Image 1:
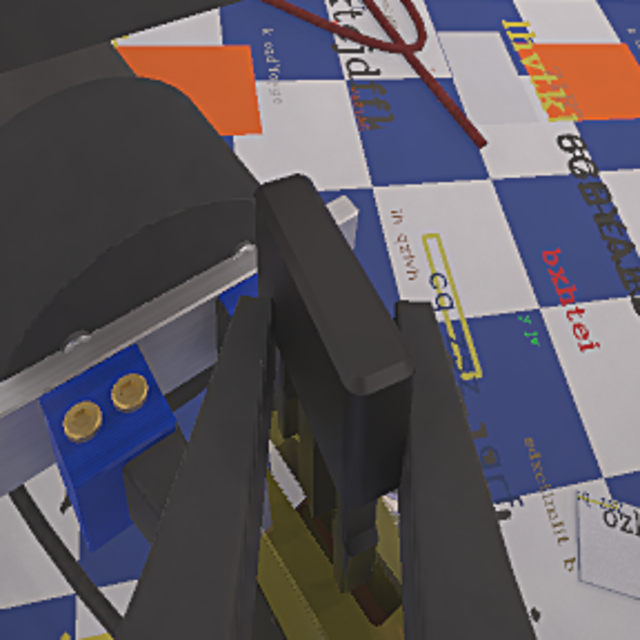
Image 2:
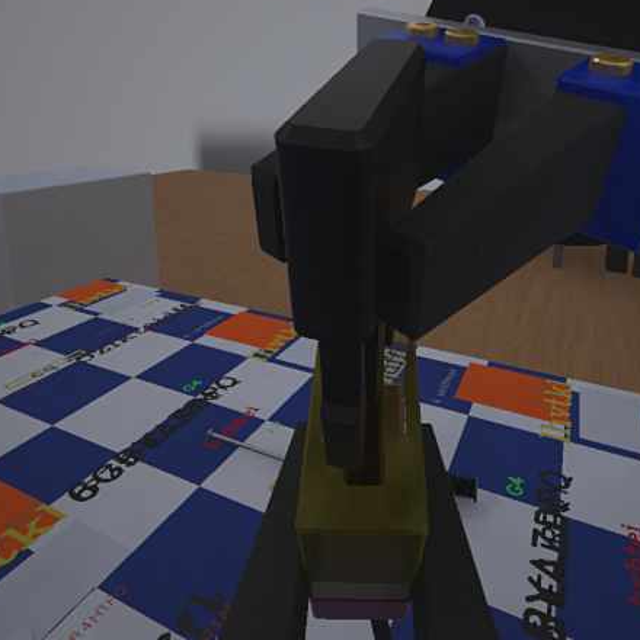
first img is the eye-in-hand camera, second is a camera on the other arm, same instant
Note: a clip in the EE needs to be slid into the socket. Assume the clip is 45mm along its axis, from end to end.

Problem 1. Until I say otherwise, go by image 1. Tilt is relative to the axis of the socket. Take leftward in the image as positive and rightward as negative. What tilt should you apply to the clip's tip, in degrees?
-2.9°
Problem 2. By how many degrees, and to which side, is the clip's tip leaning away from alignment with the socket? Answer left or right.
2.9 degrees, left
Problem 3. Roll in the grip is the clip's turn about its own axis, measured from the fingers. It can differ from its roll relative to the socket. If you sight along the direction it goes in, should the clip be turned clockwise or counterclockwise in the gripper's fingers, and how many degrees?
Clockwise, 25.4 degrees
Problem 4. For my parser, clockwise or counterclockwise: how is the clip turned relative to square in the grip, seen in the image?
counterclockwise
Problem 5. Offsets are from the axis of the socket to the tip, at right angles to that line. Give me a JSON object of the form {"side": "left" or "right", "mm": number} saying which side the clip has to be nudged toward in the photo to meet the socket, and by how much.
{"side": "right", "mm": 1}
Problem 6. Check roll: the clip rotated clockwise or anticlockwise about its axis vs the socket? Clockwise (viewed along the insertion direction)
Clockwise
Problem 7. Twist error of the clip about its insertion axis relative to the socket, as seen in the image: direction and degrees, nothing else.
clockwise 12.7°
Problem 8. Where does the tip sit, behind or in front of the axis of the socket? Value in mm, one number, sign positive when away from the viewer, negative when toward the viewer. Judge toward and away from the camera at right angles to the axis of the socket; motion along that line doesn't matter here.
+2
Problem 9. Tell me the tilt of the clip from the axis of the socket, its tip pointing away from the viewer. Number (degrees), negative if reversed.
+4.1
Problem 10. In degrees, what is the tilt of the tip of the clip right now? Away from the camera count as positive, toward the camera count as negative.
+4.1°
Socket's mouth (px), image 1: (329, 521)
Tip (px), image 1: (320, 494)
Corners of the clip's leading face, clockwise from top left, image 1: (277, 424), (304, 412), (372, 578), (340, 595)
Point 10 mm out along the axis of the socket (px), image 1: (326, 473)
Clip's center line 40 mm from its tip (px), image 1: (324, 289)
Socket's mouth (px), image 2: (365, 390)
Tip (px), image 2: (364, 390)
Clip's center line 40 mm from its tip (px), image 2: (368, 119)
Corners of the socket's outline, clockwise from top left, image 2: (350, 319), (383, 320), (385, 485), (341, 485)
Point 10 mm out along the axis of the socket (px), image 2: (366, 348)
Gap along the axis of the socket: 3 mm
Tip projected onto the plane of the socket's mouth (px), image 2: (364, 402)
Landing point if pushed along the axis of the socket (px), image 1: (321, 508)
